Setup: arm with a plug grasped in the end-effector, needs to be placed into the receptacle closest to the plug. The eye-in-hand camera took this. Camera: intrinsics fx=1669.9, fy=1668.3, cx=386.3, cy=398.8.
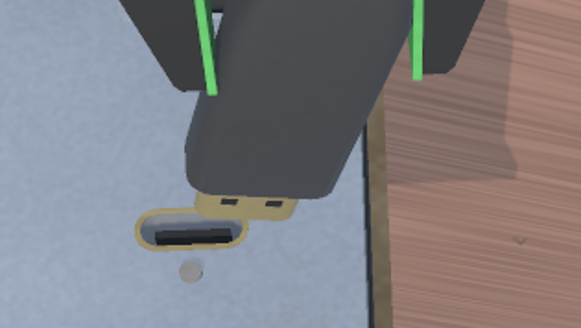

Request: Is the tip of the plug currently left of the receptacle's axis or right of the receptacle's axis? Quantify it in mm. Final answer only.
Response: Right, 4.7 mm
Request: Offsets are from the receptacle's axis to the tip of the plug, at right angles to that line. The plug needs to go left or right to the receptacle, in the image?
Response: Left
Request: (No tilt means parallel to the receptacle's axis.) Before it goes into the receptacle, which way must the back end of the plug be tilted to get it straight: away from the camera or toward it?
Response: The back end must be tilted 6° away from the camera.
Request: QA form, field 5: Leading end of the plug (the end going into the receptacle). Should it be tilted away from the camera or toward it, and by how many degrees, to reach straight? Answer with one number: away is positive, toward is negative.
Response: -6°
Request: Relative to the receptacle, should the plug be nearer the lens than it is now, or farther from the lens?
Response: Farther
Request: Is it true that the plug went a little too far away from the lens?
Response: No
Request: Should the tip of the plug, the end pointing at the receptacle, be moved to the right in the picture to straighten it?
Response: Yes
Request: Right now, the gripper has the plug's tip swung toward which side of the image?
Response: Left
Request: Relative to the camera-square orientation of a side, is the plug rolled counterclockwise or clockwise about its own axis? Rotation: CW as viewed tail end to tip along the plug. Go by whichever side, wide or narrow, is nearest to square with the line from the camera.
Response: Counterclockwise
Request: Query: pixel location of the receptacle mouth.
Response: [191, 228]
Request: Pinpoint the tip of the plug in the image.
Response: [243, 207]
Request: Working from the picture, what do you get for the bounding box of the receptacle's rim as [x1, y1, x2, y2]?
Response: [140, 211, 242, 246]
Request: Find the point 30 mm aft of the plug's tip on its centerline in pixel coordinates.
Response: [322, 3]
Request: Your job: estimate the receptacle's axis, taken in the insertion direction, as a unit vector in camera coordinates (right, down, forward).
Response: [0.01, 0.40, 0.92]
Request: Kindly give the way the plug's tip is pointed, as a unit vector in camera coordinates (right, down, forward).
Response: [-0.25, 0.34, 0.91]
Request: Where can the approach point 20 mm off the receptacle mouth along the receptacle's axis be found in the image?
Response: [160, 100]
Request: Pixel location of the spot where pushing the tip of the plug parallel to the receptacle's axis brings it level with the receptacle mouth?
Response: [252, 256]
